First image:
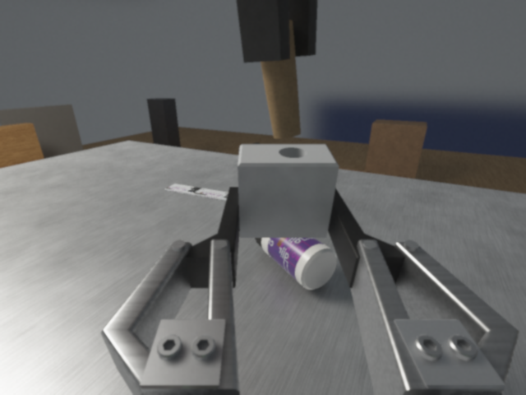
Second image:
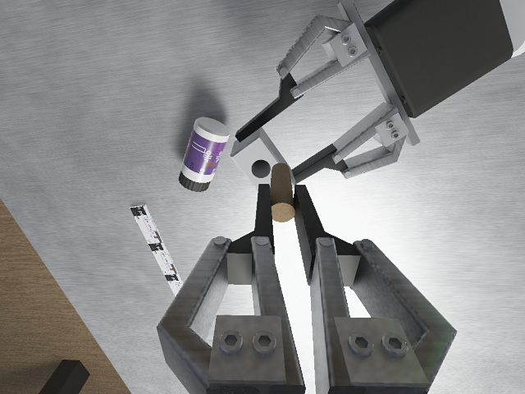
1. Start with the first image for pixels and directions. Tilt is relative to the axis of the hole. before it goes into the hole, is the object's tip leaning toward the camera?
yes
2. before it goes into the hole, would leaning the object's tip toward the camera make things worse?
yes
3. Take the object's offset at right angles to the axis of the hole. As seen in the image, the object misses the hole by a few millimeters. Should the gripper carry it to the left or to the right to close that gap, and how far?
To the right, 2.8 mm
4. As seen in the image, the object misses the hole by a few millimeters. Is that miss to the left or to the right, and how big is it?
To the left, 2.8 mm
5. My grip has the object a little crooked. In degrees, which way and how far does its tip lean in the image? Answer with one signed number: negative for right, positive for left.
-11°
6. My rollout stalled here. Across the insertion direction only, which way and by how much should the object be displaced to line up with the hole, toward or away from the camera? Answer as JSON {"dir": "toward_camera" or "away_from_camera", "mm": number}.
{"dir": "away_from_camera", "mm": 11.9}
